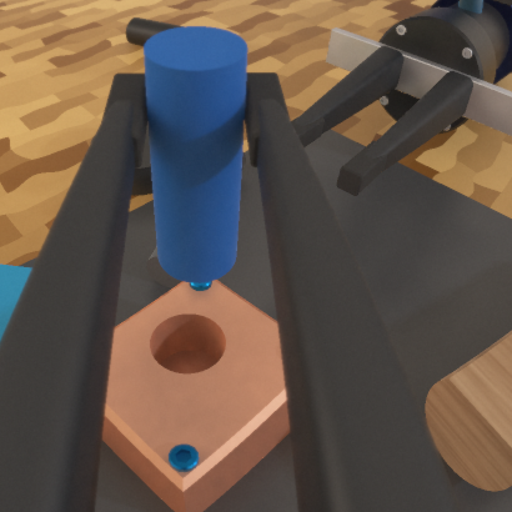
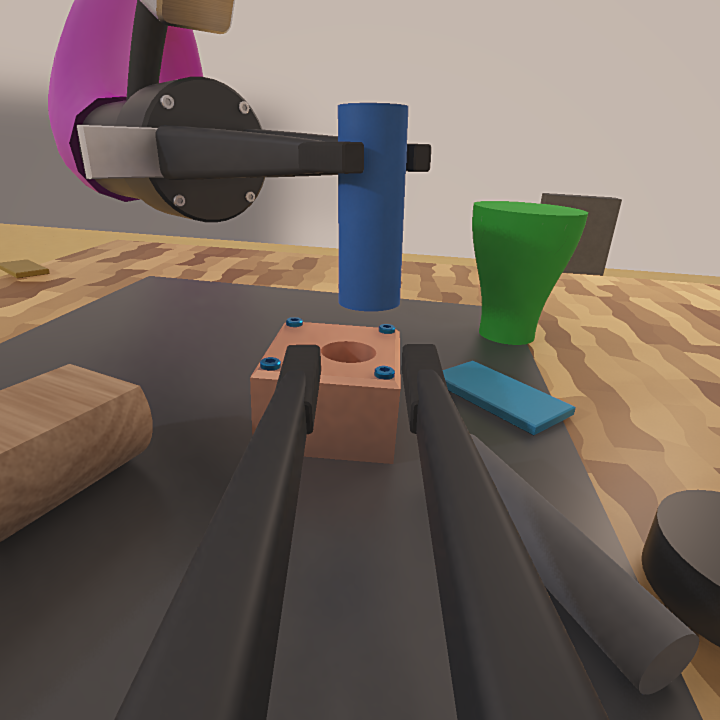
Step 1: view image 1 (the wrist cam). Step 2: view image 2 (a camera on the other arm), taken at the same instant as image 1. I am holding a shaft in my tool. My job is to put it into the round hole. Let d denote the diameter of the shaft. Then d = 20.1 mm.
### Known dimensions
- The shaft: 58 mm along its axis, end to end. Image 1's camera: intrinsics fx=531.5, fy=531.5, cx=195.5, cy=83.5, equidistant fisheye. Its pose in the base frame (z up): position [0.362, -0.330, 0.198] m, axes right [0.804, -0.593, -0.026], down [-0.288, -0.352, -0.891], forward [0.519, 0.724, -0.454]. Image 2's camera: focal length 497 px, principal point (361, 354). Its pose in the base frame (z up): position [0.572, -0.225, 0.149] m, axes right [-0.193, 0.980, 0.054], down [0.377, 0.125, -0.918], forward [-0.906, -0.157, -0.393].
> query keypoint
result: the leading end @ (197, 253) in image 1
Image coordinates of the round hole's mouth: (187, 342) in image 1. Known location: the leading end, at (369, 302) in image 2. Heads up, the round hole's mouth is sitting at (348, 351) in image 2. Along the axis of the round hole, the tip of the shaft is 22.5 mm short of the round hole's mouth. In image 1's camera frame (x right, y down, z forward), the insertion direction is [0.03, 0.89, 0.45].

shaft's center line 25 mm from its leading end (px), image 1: (196, 178)
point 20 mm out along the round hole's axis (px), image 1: (184, 296)
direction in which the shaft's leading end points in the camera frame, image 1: [0.01, 0.87, 0.49]
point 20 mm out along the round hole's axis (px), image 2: (351, 298)
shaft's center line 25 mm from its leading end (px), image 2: (370, 224)
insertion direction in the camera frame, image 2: [-0.05, 0.92, 0.39]
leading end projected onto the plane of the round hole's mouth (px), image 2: (365, 364)
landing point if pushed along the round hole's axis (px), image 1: (199, 307)
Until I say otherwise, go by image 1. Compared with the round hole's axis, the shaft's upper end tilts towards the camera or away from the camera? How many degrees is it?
2.3 deg towards
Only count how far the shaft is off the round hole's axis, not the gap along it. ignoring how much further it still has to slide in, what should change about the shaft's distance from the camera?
make it closer
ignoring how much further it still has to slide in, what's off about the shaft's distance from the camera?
it's too far
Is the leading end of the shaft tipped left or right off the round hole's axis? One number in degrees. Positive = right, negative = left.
-1.0
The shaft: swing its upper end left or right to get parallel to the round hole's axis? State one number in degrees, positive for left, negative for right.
+1.0
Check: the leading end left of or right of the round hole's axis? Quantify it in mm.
4 mm right
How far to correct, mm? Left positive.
4 mm
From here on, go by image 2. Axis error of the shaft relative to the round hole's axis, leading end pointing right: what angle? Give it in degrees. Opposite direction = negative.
+2.4
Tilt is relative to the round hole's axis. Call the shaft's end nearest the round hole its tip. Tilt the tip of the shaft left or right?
Left
